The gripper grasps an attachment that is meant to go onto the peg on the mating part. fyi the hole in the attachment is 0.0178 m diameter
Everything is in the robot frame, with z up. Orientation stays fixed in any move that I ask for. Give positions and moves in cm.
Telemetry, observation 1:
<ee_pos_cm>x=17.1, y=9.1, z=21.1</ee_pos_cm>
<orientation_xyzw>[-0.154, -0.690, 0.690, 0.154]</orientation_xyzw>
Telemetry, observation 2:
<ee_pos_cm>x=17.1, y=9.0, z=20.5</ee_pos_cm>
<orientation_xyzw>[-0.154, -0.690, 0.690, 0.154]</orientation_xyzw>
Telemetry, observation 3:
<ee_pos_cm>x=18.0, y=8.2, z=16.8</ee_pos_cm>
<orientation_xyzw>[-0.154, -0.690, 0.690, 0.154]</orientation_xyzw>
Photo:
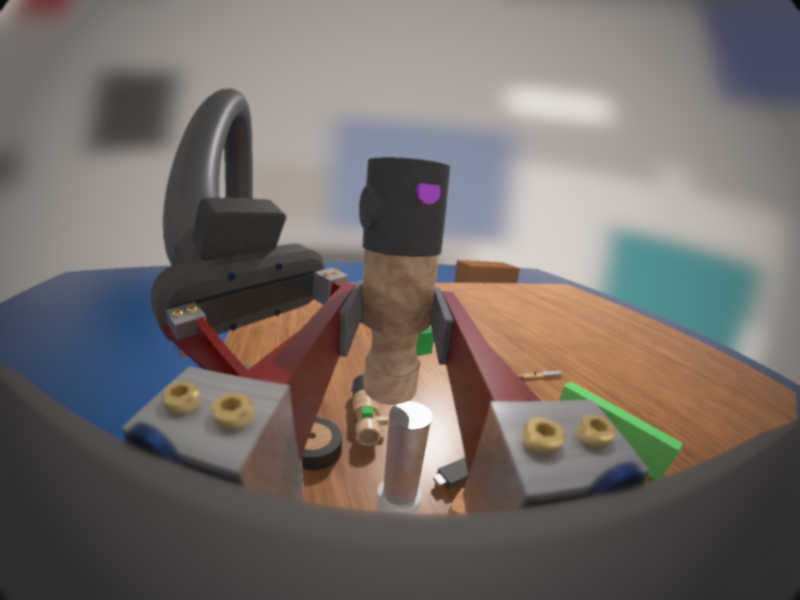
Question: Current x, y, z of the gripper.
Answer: x=18.0, y=8.2, z=16.8

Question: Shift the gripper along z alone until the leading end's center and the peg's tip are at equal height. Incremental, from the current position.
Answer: x=0.0, y=0.0, z=-0.8

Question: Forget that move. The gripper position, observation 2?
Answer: x=17.1, y=9.0, z=20.5

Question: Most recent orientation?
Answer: [-0.154, -0.690, 0.690, 0.154]
